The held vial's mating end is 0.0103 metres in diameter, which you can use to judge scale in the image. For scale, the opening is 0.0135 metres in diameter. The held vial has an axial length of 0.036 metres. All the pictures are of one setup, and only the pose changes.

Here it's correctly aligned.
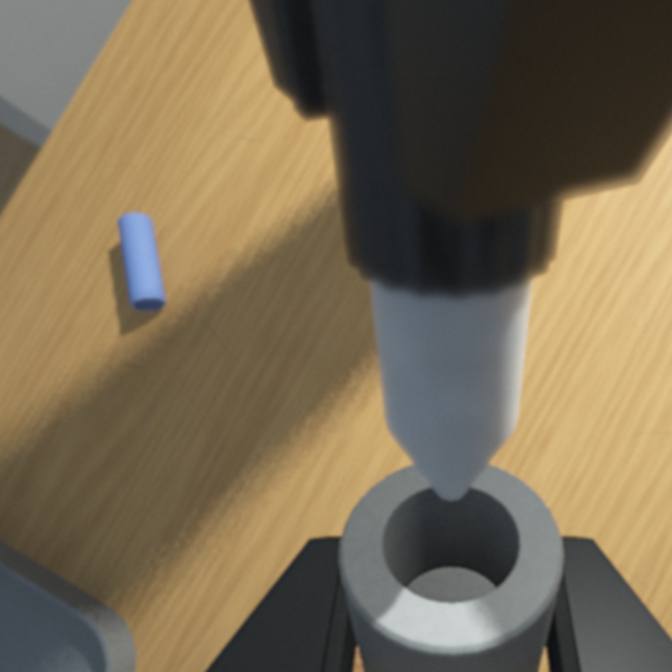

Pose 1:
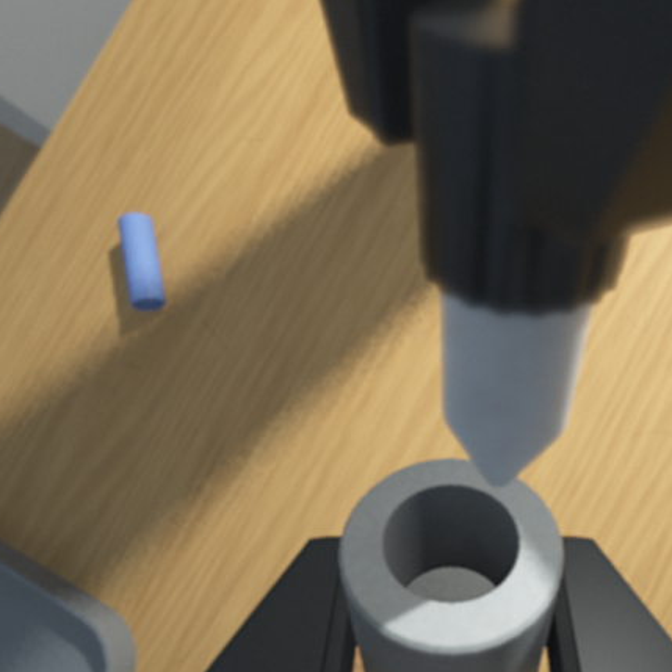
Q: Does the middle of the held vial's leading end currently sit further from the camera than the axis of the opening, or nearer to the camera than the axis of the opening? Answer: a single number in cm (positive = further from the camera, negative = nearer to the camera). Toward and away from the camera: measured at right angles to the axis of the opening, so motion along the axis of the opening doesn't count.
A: 0.28
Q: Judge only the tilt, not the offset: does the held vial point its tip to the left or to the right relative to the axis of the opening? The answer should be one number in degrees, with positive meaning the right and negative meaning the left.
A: -0.4

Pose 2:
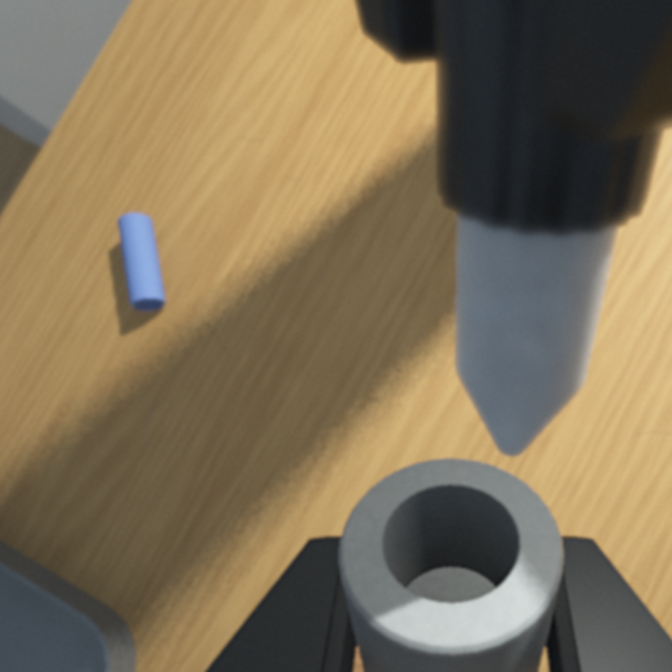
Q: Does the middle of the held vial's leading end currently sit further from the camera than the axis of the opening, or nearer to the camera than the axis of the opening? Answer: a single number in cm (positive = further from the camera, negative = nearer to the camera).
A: 0.34
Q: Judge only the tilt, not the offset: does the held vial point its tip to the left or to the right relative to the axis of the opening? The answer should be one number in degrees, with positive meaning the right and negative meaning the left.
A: -0.5

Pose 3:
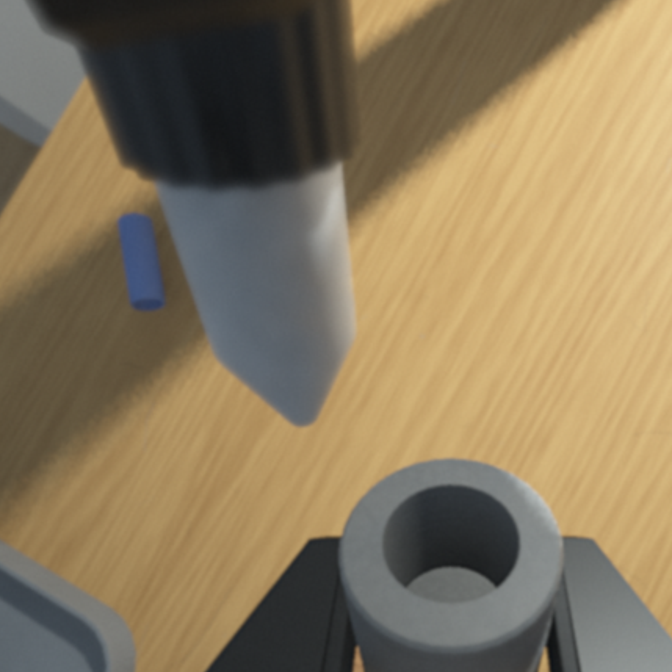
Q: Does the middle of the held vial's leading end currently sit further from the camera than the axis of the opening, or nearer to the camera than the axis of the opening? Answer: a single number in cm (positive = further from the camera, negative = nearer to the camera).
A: 0.52
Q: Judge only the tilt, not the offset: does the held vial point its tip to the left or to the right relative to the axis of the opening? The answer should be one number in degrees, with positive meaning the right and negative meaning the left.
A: -1.6

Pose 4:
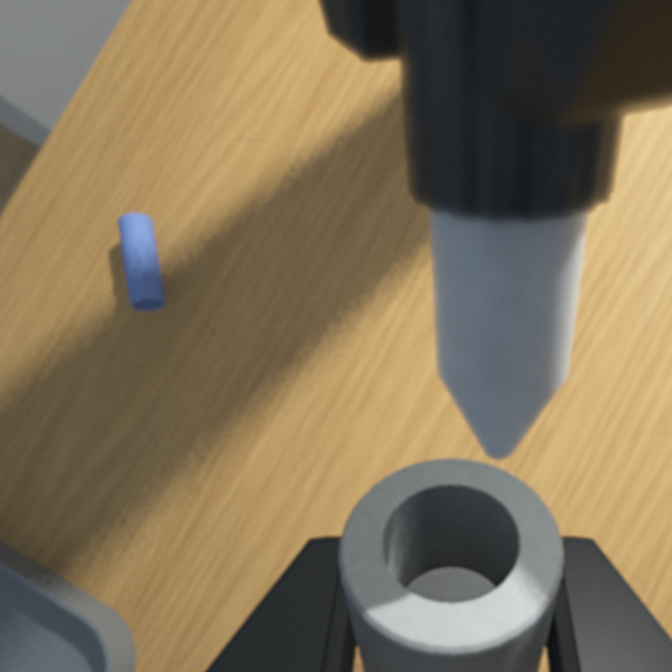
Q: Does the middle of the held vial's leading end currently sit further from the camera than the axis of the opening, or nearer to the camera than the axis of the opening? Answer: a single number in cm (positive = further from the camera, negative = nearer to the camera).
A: 0.27
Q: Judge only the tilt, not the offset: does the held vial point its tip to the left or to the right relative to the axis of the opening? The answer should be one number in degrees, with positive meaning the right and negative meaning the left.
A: 1.4

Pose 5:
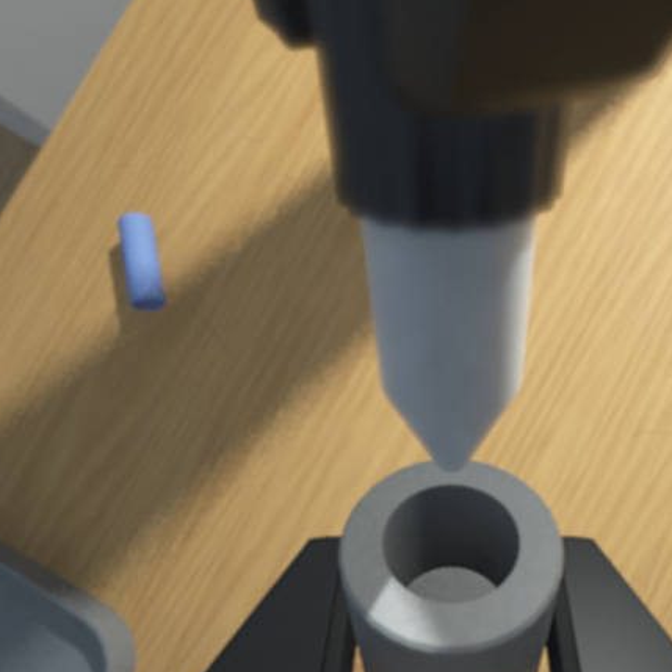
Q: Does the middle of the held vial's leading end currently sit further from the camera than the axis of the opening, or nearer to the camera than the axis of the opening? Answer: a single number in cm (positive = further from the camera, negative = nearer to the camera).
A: 0.00
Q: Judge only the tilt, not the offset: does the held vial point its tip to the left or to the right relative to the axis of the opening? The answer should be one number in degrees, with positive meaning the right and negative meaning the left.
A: 0.4

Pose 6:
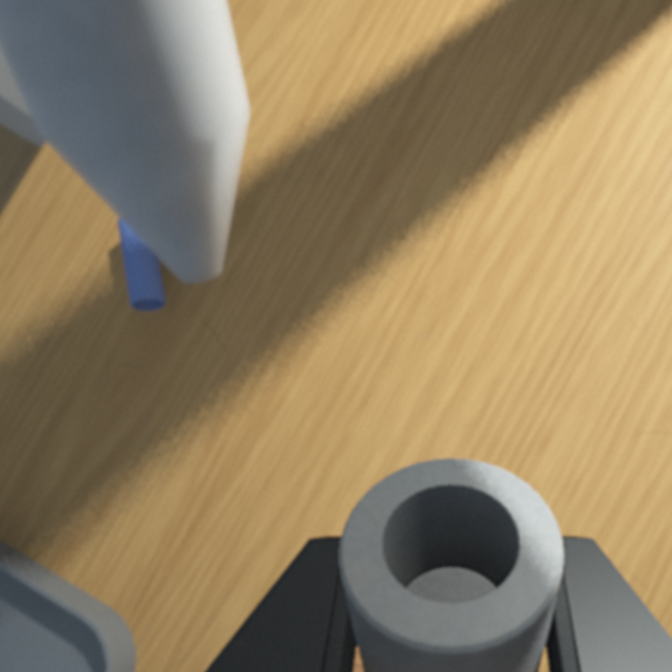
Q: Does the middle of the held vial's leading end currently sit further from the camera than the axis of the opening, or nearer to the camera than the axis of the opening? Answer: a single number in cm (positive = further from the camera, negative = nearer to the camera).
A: 0.42
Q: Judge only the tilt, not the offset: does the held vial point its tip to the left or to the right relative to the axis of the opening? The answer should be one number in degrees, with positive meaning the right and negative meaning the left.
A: 0.0

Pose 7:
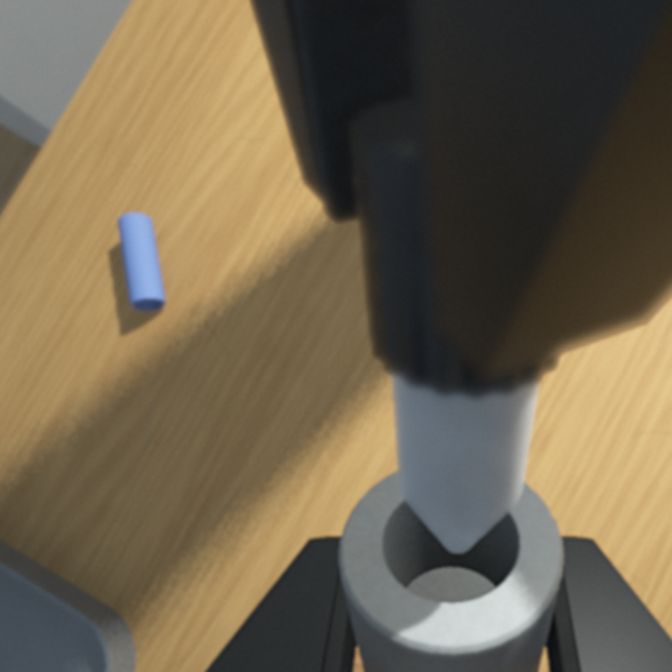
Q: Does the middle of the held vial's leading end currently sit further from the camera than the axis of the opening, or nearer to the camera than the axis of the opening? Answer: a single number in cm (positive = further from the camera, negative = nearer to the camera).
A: -0.15
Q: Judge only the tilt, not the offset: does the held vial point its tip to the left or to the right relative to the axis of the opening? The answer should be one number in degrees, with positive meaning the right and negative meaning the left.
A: -1.1
